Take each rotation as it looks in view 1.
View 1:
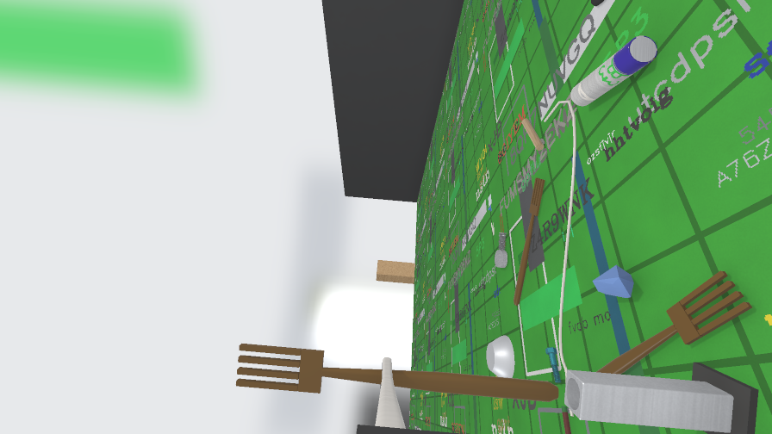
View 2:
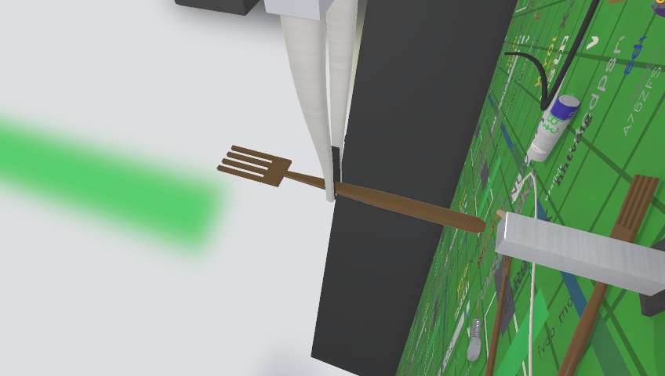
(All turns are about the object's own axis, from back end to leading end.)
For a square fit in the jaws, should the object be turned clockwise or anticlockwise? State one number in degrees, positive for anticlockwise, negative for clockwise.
0.0
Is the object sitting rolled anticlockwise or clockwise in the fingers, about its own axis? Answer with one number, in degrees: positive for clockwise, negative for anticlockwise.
0.0
